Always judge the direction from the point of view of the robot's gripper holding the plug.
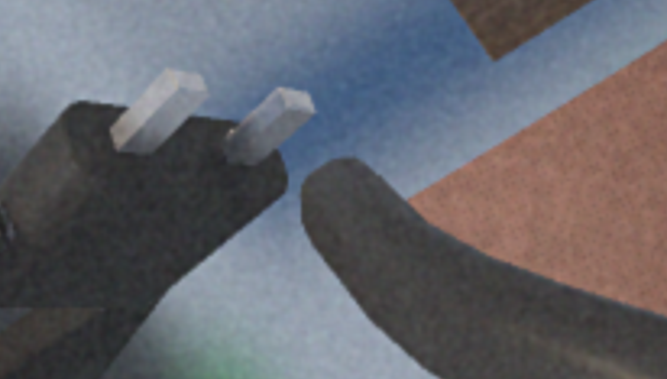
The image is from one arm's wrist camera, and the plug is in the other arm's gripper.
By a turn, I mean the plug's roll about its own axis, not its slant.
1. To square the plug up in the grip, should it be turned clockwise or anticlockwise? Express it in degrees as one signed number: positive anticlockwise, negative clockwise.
-9
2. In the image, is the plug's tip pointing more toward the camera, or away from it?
Toward
